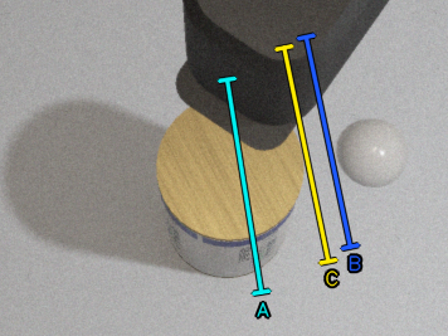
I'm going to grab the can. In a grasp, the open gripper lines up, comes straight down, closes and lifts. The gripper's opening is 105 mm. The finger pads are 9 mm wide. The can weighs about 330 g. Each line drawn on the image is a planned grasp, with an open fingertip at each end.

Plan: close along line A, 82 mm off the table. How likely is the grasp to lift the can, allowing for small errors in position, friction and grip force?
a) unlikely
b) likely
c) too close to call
b
